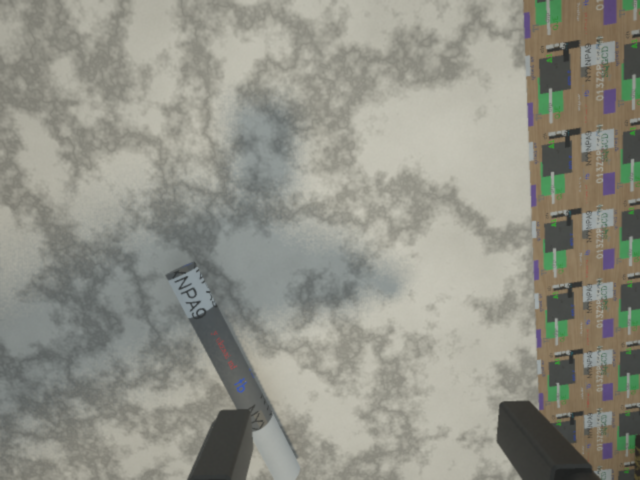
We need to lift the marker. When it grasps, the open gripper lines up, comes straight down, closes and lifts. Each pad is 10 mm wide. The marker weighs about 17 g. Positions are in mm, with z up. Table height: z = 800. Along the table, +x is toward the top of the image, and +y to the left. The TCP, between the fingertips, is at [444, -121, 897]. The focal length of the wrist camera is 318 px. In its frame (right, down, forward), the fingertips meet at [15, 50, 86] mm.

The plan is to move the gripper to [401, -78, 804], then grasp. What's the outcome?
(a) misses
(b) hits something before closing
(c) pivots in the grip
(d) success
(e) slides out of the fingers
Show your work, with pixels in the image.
Open fingertips: [214, 372] and [327, 368]
Their height above the table: 4 mm
Way in: clear.
The fingers overlap it by 13 mm from their tips.
Width at the pads: 17 mm
Once gripped, the pads press on it head-on.
Weight: about 17 g
Center of mass: [237, 378], 1 mm horizontally from the middle of where it's gripped
The pads can hold that.
Answer: d
